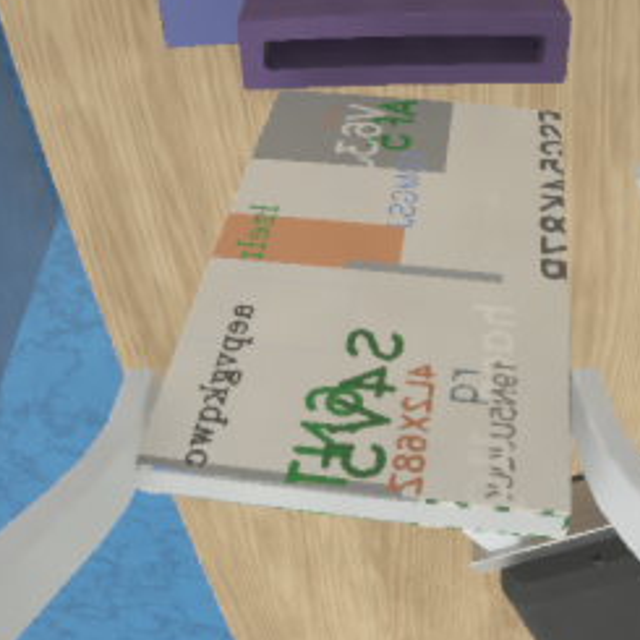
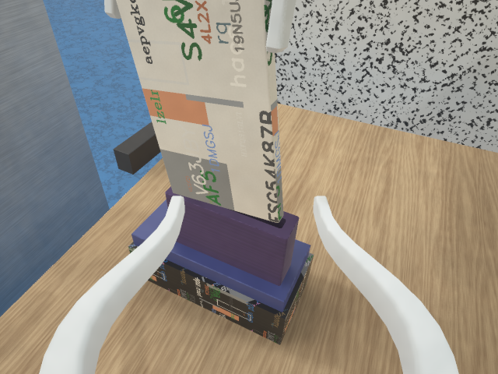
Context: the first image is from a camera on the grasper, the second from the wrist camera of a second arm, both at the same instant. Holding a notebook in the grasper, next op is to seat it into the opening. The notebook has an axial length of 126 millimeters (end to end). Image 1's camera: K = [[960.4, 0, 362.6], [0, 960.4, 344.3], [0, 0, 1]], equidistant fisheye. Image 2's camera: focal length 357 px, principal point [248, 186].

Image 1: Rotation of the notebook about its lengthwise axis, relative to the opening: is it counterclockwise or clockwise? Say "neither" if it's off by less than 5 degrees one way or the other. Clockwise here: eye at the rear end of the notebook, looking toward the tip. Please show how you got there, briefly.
Across its tip, its midline runs from [278, 101] to [559, 124]
Matched to the opening, that would run from [279, 105] to [560, 120]
So it's rolled about 2° clockwise
Answer: neither
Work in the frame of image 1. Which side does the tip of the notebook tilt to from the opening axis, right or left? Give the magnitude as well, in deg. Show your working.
Tip at [418, 111]
50 mm back along its center line: [397, 226]
If it were straight, that would be at [429, 226]
The difference has a component of 32.4 px left
At about 4.51 px/mm, that's 32.4 / 4.51 = 7.2 mm
Its rear end leans asin(7.2 / 50) = 8° that way, so its tip points right
Answer: Right, 8 degrees
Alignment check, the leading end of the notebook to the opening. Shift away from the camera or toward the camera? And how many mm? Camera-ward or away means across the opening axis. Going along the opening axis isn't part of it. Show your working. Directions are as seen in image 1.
Image 1: tip at [418, 111], opening at [405, 50]
Image 2: tip at [224, 203], opening at [230, 204]
Let g be the gap along the axis, d the offset away from image 1's camera, and s the offset to the right in image 1
s ≈ 1.8 mm
In image 1 it looks 16.2 mm out along the axis: 0.46 g + 0.89 d - 0.01 s = 16.2
In image 2 it looks 0.5 mm out along the axis: 0.72 g - 0.64 d - 0.28 s = 0.5
Solving: g = 12.1 mm, d = 12.0 mm
Answer: Toward, 12.0 mm
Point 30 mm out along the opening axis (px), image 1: [410, 107]
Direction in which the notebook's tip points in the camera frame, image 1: [0.14, -0.70, 0.70]
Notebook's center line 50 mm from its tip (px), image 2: [211, 129]
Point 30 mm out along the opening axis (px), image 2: [229, 167]
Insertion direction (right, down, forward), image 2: [-0.03, 0.75, 0.66]
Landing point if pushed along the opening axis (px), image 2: [225, 217]
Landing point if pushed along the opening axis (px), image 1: [415, 88]
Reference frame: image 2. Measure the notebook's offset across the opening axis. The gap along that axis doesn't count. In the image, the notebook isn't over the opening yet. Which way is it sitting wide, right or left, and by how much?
Left, 3.3 mm
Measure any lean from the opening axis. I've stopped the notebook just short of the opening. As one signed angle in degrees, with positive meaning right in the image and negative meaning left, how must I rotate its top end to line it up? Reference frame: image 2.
7°
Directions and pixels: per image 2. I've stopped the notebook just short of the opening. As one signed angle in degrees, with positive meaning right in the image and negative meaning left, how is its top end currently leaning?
-7°
